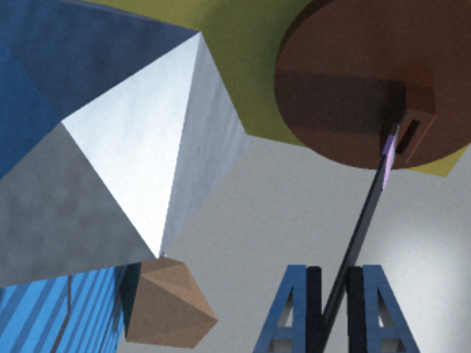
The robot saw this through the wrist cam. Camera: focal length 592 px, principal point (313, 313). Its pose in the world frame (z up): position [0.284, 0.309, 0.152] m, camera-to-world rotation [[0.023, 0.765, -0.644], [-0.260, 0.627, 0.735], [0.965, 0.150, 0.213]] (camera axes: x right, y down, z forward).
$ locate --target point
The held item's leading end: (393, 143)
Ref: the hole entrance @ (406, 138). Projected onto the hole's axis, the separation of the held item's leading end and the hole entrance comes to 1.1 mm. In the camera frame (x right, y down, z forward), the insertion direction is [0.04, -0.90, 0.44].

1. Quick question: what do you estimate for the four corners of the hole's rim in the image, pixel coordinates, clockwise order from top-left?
(412, 120), (421, 122), (401, 155), (393, 153)
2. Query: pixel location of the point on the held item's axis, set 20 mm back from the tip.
(369, 208)
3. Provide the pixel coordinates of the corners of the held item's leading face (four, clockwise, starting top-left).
(393, 122), (399, 123), (393, 162), (388, 161)
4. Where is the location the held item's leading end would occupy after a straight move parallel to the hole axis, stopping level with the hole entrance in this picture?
(393, 138)
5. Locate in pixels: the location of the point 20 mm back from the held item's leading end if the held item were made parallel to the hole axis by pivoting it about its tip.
(395, 227)
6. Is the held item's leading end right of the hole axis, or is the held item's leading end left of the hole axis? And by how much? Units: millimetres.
2.6 mm left
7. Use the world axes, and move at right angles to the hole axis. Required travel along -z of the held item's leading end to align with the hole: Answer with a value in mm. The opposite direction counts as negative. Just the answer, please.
-2.5
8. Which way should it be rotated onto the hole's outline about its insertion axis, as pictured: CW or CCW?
CW
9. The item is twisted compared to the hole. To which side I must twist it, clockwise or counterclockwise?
Clockwise
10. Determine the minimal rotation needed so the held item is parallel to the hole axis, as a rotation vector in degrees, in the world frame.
[4, -17, 7]
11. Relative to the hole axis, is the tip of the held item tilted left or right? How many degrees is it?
13 degrees right
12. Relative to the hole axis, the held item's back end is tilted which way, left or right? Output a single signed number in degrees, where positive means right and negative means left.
-13
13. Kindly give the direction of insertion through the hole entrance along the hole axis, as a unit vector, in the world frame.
[-0.97, -0.25, 0.00]
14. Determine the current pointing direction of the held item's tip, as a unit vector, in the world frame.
[-0.95, -0.11, 0.30]
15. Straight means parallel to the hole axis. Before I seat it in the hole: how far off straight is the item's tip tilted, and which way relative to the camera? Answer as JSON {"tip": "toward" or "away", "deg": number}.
{"tip": "away", "deg": 14}
